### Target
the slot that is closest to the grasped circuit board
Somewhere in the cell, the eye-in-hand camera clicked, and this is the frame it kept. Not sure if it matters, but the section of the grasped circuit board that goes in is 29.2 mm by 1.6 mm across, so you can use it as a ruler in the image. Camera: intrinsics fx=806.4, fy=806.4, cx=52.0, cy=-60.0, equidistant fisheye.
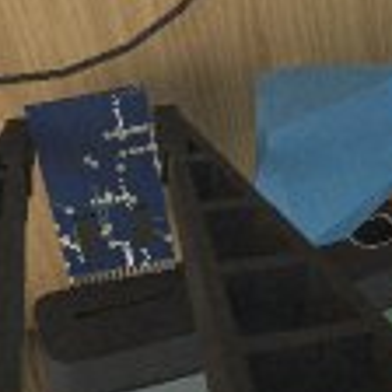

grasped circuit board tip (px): [124, 276]
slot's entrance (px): [125, 304]
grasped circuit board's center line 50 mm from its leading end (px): [90, 125]
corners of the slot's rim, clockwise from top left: [73, 313], [174, 289], [176, 293], [75, 318]
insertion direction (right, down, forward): [0.09, 0.95, 0.29]
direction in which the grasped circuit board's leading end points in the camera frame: [0.21, 0.93, 0.29]
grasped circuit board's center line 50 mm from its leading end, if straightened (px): [113, 122]
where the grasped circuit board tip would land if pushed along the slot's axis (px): [125, 304]
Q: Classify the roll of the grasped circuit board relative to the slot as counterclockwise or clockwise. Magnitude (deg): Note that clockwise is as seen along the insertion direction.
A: clockwise, 12.4°
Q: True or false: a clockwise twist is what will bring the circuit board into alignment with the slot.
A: False
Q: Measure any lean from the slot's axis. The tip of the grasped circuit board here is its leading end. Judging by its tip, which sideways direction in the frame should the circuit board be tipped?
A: Left
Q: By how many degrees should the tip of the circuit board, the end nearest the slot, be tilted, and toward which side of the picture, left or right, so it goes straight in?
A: 6.4° to the left
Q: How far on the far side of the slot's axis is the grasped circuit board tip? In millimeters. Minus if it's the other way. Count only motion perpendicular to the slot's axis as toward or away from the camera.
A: 0.0
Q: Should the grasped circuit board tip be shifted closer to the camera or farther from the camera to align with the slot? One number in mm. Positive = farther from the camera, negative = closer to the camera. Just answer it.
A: 0.0
